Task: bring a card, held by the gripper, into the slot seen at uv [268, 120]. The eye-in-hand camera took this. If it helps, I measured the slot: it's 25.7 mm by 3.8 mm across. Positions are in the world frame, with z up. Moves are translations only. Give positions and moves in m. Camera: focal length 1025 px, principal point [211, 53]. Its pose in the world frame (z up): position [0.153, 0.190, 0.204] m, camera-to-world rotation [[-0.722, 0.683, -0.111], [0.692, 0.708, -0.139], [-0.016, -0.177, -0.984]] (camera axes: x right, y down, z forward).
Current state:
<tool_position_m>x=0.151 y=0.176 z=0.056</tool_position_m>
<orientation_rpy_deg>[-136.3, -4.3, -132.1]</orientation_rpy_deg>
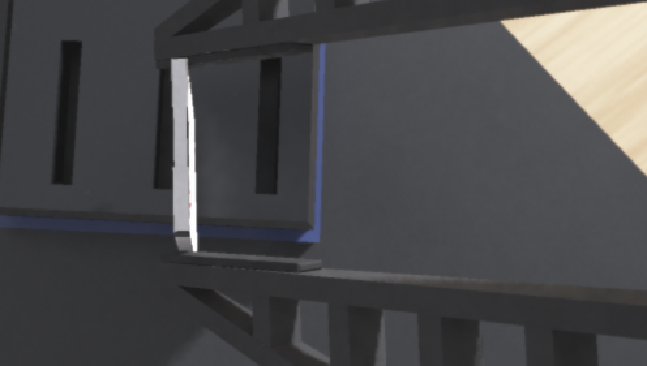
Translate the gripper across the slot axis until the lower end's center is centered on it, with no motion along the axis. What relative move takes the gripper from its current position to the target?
x=-0.019 y=0.000 z=0.000
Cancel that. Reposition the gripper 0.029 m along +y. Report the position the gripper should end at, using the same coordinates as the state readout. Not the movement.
x=0.151 y=0.205 z=0.056
